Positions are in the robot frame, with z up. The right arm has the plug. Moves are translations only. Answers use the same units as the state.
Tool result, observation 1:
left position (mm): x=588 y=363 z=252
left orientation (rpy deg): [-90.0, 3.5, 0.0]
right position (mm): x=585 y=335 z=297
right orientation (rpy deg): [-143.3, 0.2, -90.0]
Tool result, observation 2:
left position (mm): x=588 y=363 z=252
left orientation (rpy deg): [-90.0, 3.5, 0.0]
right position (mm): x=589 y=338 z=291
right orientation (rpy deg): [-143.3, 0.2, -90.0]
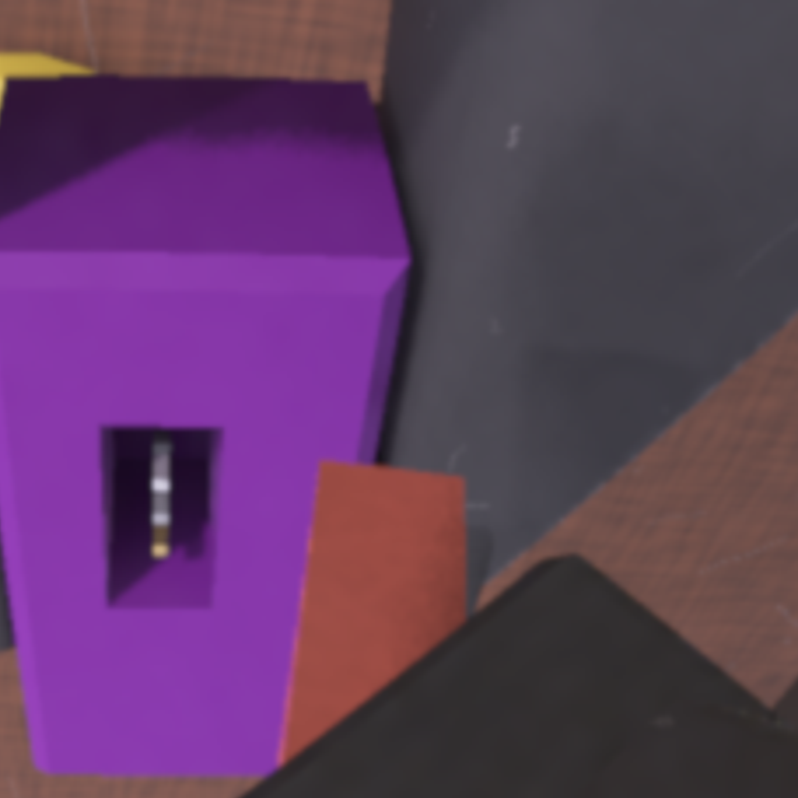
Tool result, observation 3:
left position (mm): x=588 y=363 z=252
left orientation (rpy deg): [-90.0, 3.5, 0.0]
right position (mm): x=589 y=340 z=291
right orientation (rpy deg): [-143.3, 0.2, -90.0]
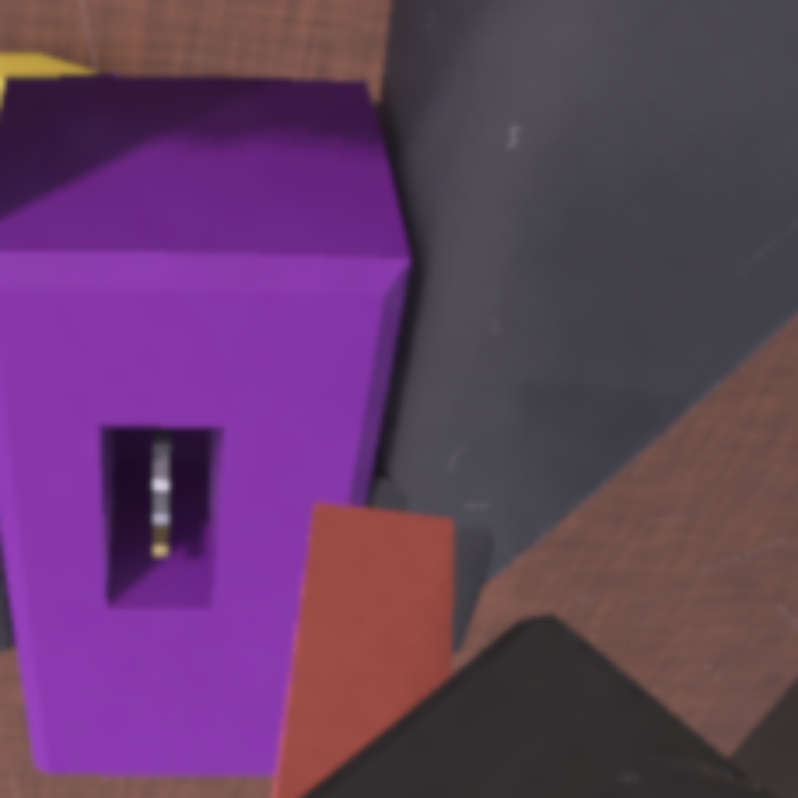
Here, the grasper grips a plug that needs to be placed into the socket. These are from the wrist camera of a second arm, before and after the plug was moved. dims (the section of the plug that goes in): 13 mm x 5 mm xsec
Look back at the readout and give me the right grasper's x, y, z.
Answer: x=589 y=340 z=291
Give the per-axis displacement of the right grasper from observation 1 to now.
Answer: x=4 y=5 z=-6
